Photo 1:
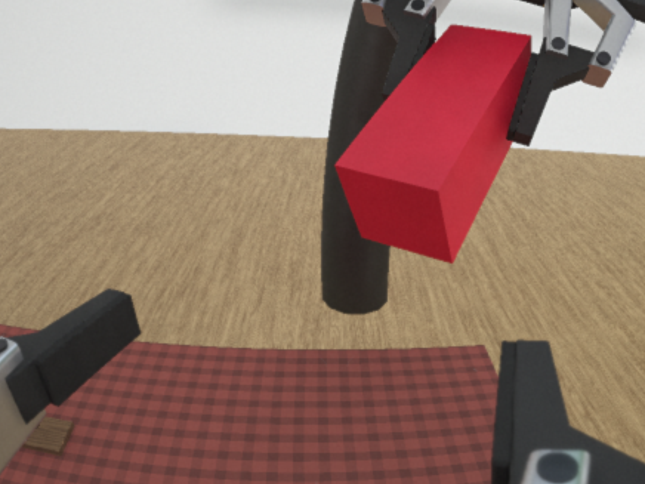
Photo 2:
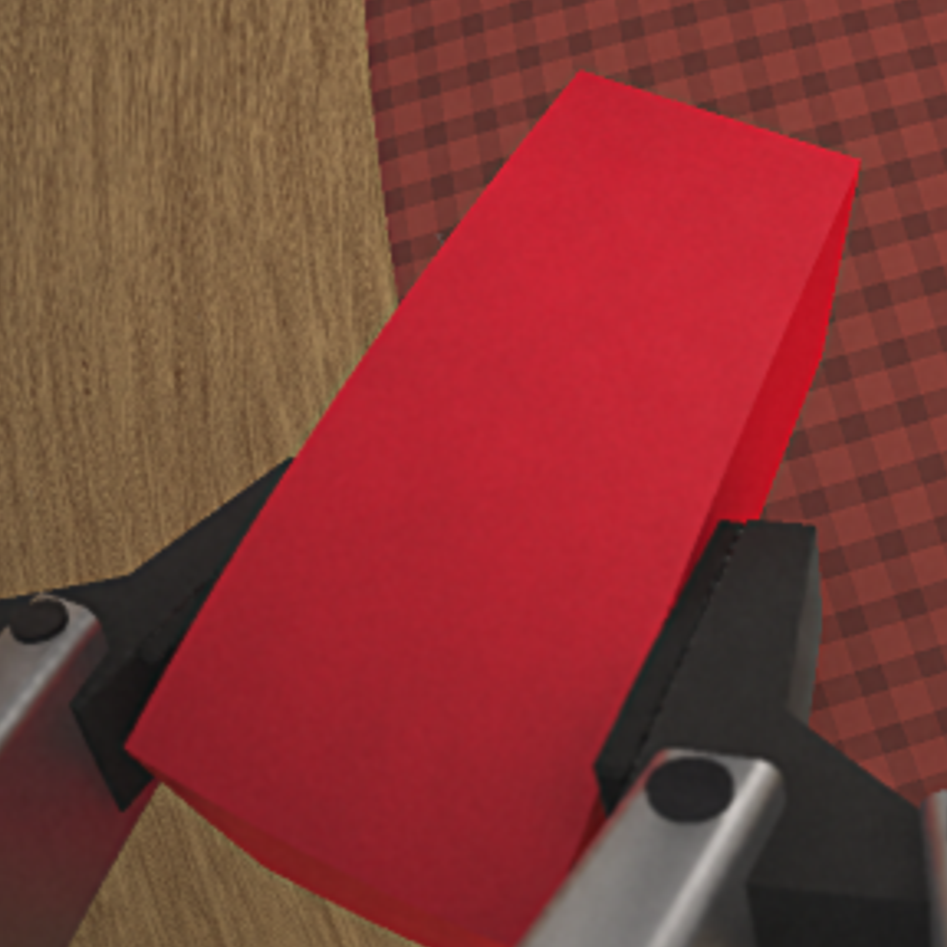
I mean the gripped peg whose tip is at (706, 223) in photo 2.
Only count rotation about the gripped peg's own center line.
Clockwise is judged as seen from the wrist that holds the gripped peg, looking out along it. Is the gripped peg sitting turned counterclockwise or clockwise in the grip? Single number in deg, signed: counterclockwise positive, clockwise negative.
-14
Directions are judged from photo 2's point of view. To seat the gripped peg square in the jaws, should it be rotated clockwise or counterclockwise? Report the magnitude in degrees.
14° counterclockwise
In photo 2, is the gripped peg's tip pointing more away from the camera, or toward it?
away
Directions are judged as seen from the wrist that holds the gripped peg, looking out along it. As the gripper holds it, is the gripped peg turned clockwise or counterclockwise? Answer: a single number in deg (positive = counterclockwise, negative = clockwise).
-14
